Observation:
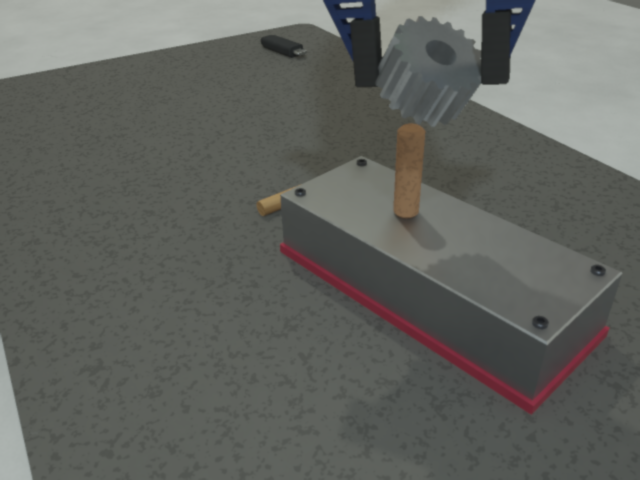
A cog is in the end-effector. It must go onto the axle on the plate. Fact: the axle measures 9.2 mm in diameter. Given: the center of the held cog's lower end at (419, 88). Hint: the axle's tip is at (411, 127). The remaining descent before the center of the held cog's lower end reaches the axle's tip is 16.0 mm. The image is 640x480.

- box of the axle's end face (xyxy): [401, 123, 421, 132]
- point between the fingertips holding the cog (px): (430, 83)
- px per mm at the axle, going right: 3.1
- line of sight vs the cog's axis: 50°
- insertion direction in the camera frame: [0.02, 0.82, 0.57]
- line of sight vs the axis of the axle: 65°
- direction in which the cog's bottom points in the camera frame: [-0.27, 0.48, 0.83]
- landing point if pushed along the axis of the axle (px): (416, 136)
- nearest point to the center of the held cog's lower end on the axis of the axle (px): (414, 81)
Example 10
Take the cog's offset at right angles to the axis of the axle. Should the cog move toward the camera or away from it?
away
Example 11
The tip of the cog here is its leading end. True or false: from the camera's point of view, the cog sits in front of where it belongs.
True
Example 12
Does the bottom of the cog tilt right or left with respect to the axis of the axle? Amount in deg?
left, 21°
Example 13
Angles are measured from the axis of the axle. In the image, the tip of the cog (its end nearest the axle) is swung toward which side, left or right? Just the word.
left
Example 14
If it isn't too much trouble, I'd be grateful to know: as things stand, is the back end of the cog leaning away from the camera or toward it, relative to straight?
Toward
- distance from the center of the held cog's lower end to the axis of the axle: 6.7 mm
